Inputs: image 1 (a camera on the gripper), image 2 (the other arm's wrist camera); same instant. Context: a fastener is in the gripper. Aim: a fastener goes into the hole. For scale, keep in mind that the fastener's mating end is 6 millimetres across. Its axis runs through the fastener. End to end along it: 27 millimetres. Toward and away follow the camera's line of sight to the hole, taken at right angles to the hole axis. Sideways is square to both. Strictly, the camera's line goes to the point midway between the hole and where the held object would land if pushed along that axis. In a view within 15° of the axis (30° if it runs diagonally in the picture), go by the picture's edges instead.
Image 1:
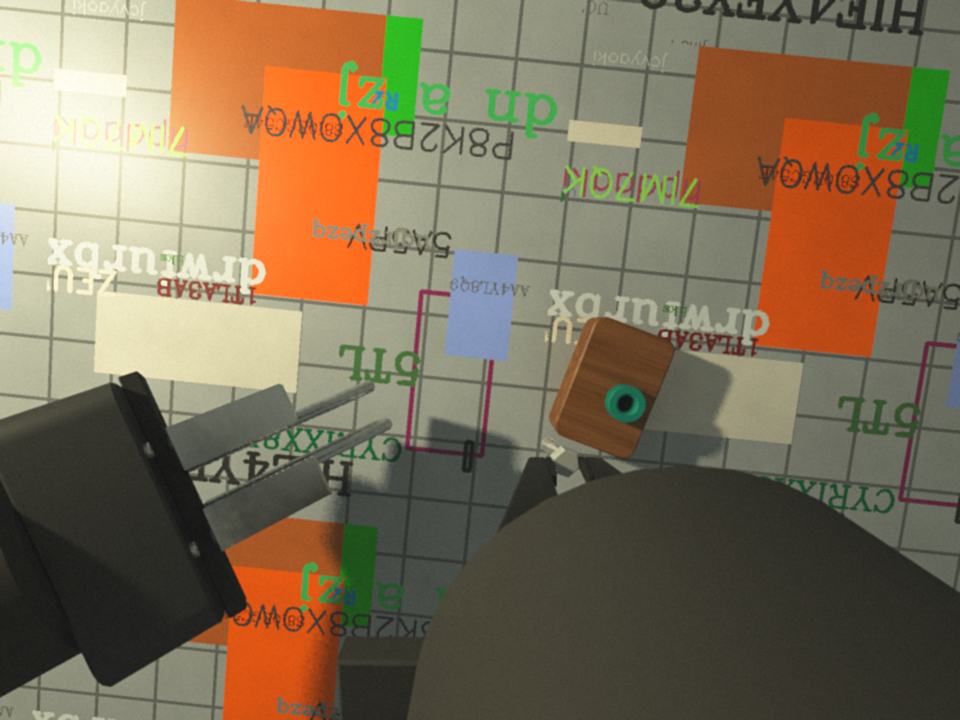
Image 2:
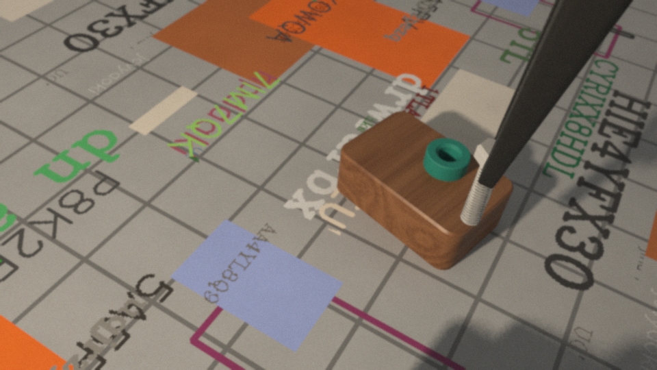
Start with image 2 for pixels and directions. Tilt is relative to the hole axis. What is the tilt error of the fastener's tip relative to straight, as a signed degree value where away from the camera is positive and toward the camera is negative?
-7.0°

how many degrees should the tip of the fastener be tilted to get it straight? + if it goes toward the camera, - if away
-7.0°

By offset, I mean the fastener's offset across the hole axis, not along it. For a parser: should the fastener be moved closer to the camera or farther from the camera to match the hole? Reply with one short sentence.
It should be moved farther from the camera.

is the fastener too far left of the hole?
no
